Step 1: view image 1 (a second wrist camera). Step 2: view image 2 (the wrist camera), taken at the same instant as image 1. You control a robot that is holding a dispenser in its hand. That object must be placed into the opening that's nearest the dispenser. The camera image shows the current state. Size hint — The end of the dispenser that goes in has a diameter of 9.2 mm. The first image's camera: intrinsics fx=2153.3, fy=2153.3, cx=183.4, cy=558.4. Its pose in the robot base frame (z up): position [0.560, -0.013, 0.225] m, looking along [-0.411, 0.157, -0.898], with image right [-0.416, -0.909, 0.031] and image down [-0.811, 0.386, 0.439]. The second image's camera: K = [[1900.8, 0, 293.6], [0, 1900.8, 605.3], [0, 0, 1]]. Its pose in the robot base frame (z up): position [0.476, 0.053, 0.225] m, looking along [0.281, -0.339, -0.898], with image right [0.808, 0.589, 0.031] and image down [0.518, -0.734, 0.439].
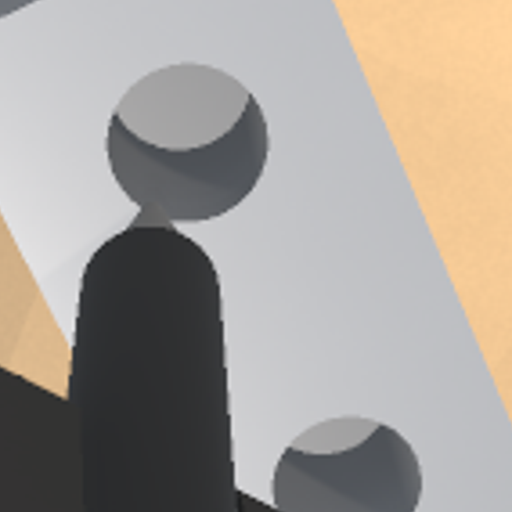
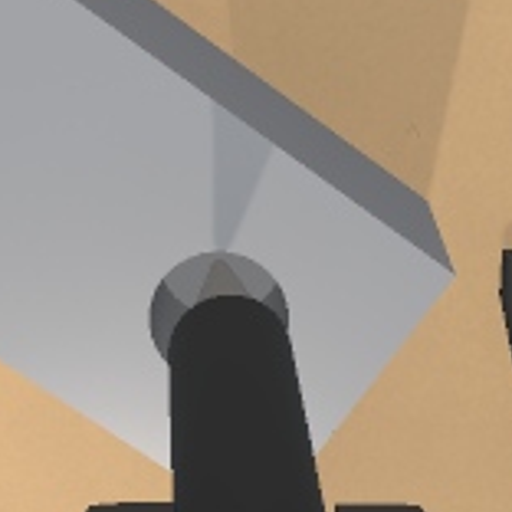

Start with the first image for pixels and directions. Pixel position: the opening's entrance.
(187, 144)
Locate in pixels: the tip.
(152, 210)
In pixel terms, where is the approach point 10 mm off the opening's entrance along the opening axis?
(191, 174)
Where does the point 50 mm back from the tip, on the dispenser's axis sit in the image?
(147, 394)
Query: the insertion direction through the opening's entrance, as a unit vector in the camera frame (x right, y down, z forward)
[-0.03, -0.44, 0.90]
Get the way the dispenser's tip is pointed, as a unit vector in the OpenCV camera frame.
[-0.01, -0.41, 0.91]
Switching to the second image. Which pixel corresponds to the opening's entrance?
(219, 320)
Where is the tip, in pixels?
(219, 268)
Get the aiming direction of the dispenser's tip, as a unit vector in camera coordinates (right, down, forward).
[-0.07, -0.46, 0.89]
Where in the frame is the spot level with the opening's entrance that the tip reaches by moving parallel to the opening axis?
(220, 260)
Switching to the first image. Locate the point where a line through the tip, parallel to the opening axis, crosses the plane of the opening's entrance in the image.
(151, 202)
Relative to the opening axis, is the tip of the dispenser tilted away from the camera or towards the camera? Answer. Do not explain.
away
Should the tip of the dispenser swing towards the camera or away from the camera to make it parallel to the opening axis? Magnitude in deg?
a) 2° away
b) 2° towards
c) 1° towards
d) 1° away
b
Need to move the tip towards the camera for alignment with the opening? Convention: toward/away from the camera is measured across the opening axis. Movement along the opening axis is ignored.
yes
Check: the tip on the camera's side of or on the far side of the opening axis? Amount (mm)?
far side, 5 mm
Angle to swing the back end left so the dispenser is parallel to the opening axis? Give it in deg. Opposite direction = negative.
-1
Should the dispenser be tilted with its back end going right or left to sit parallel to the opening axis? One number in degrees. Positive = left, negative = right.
-1
